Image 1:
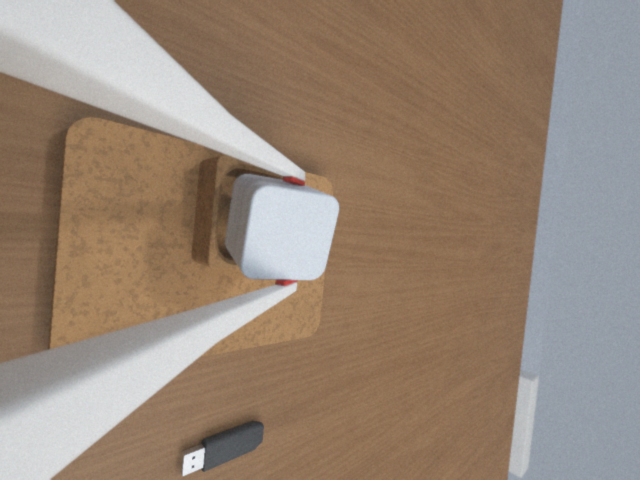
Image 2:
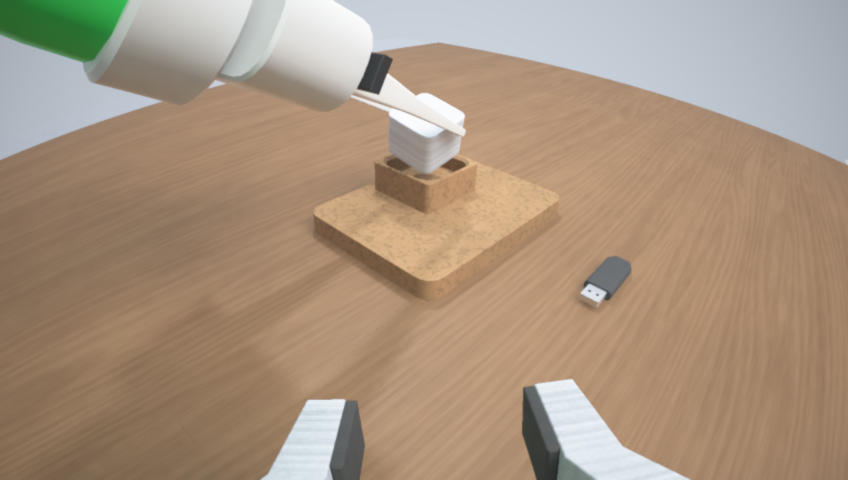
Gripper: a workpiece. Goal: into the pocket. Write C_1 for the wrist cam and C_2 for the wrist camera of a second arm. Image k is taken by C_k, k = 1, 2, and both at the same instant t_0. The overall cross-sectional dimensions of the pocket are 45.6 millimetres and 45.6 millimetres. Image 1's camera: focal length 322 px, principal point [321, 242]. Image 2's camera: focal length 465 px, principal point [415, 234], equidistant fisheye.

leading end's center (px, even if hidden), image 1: [268, 217]
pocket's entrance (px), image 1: [263, 217]
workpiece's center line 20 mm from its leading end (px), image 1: [283, 229]
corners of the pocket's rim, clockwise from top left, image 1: [226, 163], [302, 181], [294, 262], [217, 260]
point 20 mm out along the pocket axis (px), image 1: [286, 219]
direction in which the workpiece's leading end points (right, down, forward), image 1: [-0.46, -0.32, 0.83]
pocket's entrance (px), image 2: [426, 161]
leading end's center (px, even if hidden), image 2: [423, 149]
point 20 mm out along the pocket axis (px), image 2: [427, 134]
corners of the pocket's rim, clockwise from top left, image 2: [380, 160], [424, 144], [471, 162], [428, 181]
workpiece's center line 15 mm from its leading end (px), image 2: [425, 133]
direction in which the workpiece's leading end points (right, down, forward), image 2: [-0.06, 0.63, 0.78]
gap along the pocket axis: 9.5 mm
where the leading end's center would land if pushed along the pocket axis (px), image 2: [423, 162]
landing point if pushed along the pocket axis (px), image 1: [258, 217]
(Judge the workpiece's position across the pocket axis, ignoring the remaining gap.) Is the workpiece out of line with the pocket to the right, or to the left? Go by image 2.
left
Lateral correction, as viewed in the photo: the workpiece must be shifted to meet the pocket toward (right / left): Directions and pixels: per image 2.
Right
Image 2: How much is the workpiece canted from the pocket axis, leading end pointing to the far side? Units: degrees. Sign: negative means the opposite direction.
18
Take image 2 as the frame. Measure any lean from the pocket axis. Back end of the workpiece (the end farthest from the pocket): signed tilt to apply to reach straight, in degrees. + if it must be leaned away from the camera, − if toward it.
18°
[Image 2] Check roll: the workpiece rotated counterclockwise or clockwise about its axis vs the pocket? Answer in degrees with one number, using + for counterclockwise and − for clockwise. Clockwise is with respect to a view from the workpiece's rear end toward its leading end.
2
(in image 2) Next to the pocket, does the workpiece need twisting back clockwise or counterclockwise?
clockwise
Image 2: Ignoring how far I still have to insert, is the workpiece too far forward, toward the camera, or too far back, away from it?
It's too far forward.
